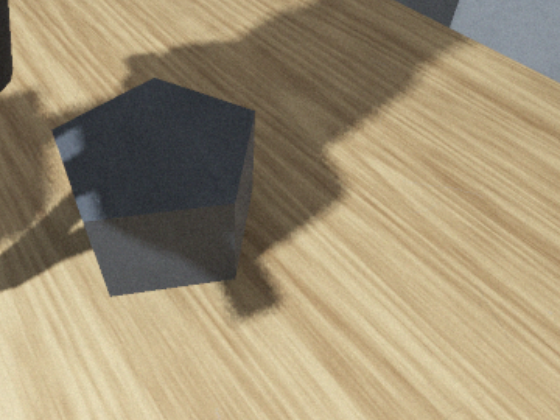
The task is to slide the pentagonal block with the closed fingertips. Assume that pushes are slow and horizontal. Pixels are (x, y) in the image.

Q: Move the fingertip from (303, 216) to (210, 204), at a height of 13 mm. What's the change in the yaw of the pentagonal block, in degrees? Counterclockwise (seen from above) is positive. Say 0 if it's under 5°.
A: 0
